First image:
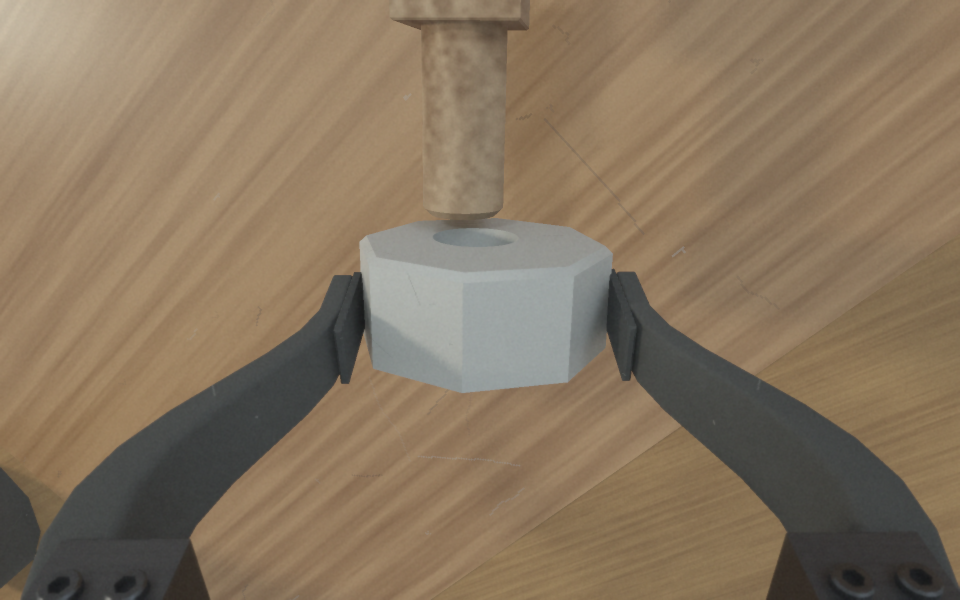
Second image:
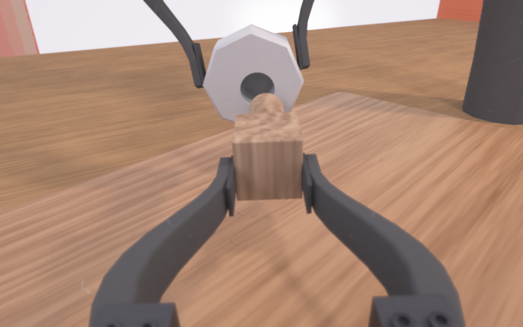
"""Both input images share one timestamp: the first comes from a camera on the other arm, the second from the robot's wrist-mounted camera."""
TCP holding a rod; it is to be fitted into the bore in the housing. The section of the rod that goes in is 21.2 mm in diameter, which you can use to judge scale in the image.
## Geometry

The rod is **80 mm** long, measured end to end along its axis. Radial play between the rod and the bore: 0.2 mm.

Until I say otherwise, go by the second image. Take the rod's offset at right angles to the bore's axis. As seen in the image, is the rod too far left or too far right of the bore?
Too far right
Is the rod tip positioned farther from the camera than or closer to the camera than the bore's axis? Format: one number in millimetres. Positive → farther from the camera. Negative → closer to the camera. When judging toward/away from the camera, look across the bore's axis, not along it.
11
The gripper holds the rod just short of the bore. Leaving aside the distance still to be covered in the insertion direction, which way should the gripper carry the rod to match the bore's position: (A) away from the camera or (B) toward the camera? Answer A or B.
B
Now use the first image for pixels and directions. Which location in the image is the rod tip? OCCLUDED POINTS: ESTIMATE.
(463,213)
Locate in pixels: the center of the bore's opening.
(475,236)
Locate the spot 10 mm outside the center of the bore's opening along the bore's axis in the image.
(476,197)
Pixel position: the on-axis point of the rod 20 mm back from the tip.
(463,136)
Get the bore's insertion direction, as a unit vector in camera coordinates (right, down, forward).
[-0.01, 0.95, 0.31]
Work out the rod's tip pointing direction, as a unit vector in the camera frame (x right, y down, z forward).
[-0.01, 0.95, 0.31]
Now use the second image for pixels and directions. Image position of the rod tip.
(266,108)
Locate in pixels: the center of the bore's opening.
(257,89)
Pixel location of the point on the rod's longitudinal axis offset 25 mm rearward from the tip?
(266,123)
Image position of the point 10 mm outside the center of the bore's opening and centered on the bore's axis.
(257,94)
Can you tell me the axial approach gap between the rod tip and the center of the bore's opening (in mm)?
4
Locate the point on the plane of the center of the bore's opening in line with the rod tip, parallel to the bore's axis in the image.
(266,106)
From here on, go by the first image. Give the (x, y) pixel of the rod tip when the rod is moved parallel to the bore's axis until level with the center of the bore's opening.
(463,227)
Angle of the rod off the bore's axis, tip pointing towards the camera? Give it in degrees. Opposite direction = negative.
0
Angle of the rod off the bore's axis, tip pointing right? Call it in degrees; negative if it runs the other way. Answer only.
0
